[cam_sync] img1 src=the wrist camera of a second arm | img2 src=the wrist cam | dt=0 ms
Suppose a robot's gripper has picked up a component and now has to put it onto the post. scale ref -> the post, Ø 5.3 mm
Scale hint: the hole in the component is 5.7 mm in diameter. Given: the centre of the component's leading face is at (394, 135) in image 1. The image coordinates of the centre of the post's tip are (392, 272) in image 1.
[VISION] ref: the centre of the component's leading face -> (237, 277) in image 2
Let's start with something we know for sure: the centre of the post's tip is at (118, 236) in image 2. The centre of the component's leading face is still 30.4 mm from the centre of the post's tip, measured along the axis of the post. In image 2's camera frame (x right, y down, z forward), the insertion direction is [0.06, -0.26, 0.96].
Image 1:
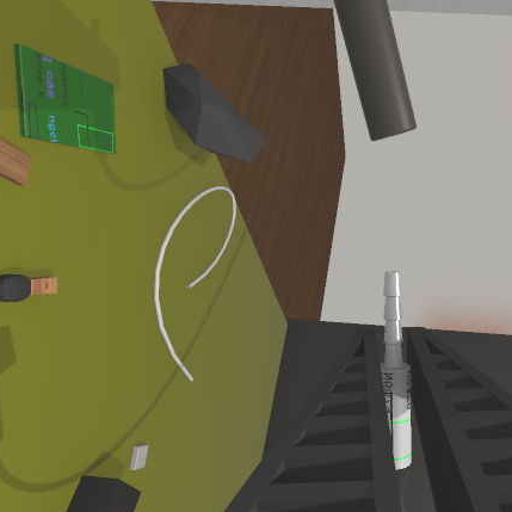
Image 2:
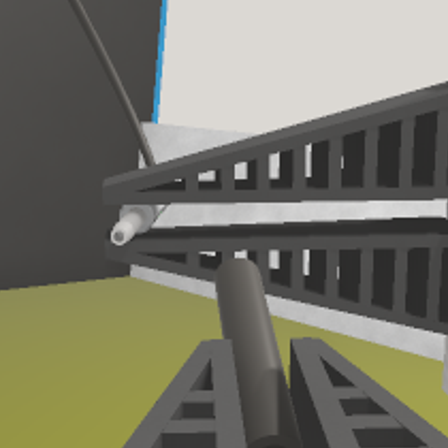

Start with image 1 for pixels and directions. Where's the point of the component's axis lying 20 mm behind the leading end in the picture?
(366, 27)
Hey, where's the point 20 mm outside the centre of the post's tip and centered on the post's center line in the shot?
(391, 198)
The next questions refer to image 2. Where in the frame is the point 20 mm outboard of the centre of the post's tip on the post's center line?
(102, 255)
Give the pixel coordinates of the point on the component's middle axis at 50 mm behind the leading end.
(268, 438)
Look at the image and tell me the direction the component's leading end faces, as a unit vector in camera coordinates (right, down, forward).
[-0.08, -0.50, 0.86]
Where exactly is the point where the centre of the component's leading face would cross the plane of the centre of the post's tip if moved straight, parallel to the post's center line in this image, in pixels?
(242, 245)
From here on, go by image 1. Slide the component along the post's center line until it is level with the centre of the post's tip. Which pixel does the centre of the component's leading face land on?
(395, 286)
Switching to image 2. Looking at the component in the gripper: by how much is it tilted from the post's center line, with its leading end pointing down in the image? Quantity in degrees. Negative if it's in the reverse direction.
-15
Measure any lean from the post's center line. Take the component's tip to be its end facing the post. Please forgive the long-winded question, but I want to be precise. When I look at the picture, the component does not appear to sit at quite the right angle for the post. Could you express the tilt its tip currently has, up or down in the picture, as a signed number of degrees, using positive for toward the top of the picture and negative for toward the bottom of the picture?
+15°
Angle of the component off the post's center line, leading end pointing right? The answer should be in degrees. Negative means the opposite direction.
-8
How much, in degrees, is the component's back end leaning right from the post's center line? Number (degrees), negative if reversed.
8
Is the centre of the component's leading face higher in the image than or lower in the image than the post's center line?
Lower
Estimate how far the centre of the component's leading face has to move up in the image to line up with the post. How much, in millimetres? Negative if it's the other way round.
1.7
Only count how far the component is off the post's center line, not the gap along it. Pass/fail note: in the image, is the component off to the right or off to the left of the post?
Off to the right
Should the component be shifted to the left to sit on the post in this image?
Yes
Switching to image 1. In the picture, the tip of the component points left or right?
right
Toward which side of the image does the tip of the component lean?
Right
